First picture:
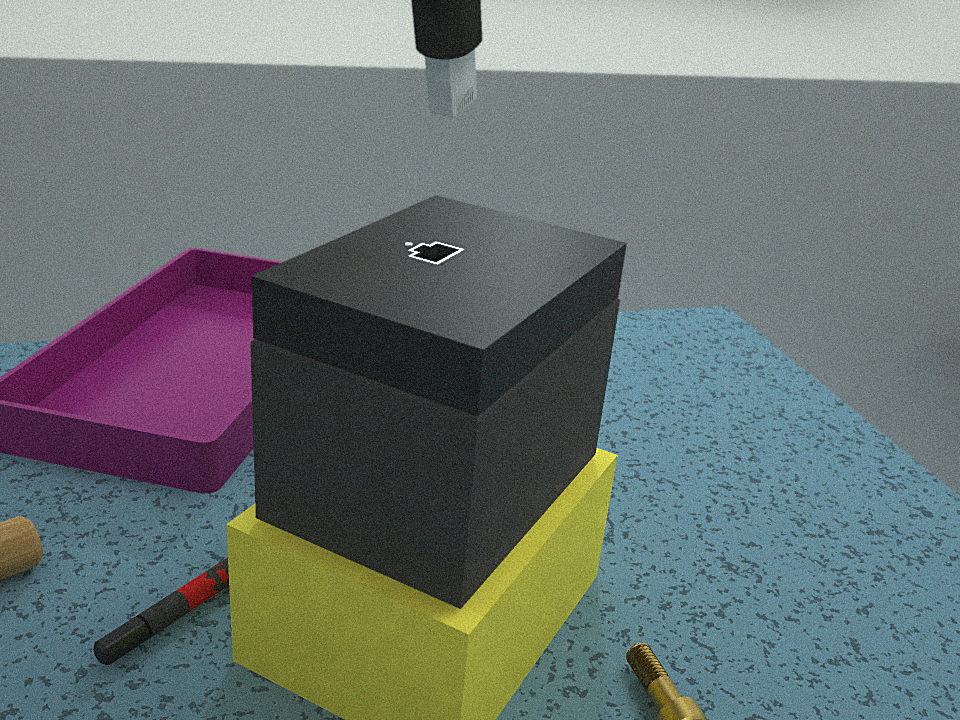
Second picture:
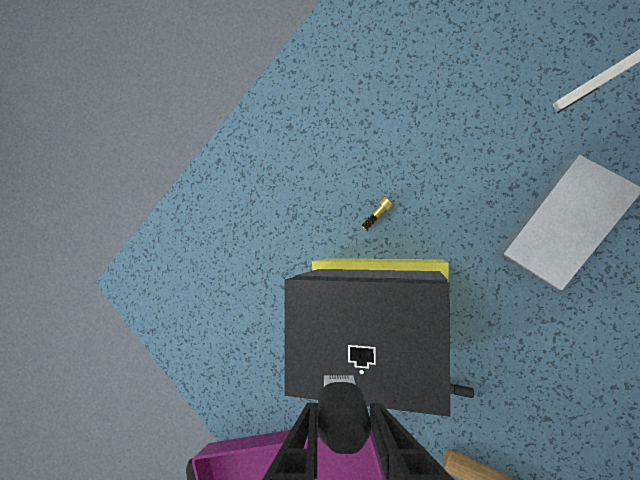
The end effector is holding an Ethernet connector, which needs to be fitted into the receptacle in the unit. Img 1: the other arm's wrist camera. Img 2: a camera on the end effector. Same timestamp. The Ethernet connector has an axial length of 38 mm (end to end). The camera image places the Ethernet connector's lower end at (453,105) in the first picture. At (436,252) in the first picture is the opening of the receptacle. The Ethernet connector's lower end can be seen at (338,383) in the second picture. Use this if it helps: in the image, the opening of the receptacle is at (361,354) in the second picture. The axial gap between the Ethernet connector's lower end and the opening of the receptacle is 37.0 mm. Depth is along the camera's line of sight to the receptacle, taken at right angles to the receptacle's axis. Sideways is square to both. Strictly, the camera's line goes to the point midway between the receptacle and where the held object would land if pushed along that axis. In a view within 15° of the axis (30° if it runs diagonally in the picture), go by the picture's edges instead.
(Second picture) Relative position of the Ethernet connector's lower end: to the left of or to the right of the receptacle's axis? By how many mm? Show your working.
Tip at (338,383), receptacle at (361,354)
Gap along the axis ≈ 37.0 mm
Pushed straight in, it lands at (354,354)
Its miss has a component of 6.7 px to the left
Scale that way ≈ 2.06 px/mm
Offset = 6.7 / 2.06 = 3.3 mm
Answer: left, 3.3 mm
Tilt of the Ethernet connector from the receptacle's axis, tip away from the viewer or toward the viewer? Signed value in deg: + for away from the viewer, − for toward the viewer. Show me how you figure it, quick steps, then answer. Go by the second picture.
Tip at (338,383)
30 mm back along its center line: (343,423)
If it were straight, that would be at (317,422)
The difference has a component of 11.3 px toward the viewer
At about 3.02 px/mm, that's 11.3 / 3.02 = 3.7 mm
Its tail end leans asin(3.7 / 30) = 7° that way, so its tip points away from the viewer
Answer: 7
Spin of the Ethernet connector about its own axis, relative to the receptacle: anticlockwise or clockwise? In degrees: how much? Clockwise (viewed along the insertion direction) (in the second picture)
clockwise, 1°
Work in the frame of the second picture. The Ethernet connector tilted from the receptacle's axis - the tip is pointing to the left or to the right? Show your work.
Tip at (338,383)
30 mm back along its center line: (343,423)
If it were straight, that would be at (317,422)
The difference has a component of 24.0 px to the right
At about 3.34 px/mm, that's 24.0 / 3.34 = 7.2 mm
Its tail end leans asin(7.2 / 30) = 14° that way, so its tip points to the left
Answer: left
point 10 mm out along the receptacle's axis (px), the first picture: (439,215)
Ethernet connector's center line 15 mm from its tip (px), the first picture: (449,45)
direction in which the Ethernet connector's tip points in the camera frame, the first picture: [0.05, 0.75, 0.65]
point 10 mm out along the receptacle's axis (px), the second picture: (358,361)
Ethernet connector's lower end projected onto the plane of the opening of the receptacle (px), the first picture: (443,249)
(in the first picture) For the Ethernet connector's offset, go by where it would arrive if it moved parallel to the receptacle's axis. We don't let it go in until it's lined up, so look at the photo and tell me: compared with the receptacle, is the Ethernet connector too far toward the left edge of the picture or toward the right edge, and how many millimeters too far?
Toward the right edge, 1.8 mm
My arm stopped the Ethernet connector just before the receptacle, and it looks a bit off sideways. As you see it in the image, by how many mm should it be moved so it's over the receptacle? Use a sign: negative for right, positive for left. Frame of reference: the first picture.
+1.8 mm
